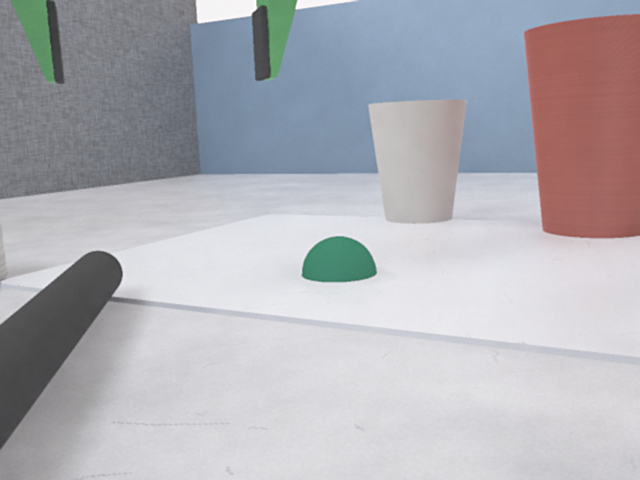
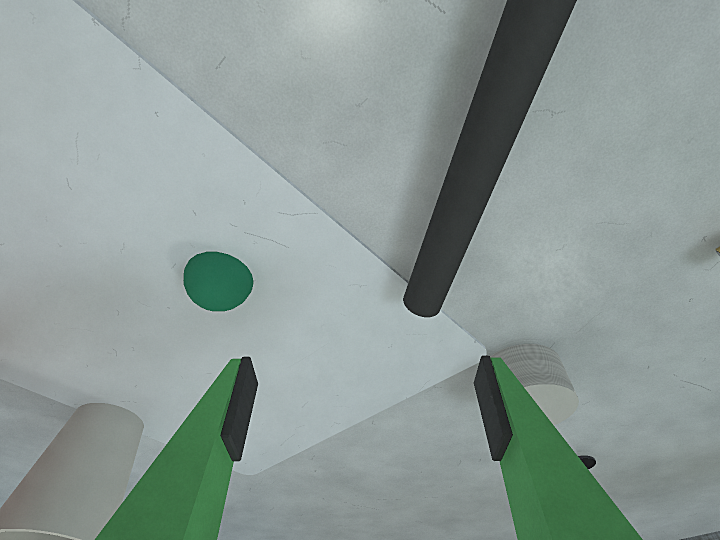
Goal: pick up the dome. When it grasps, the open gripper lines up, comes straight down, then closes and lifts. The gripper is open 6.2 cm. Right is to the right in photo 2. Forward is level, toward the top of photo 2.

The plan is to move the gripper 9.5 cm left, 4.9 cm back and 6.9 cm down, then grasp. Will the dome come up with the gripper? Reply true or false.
false

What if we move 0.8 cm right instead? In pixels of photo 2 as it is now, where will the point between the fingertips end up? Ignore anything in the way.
(394, 369)

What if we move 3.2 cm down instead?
(364, 290)

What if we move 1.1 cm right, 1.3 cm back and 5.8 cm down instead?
(390, 269)

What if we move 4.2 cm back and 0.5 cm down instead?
(364, 429)

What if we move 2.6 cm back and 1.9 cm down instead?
(364, 369)

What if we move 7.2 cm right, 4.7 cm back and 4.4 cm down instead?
(528, 351)

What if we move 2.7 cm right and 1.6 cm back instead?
(452, 402)

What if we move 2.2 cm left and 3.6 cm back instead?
(299, 433)
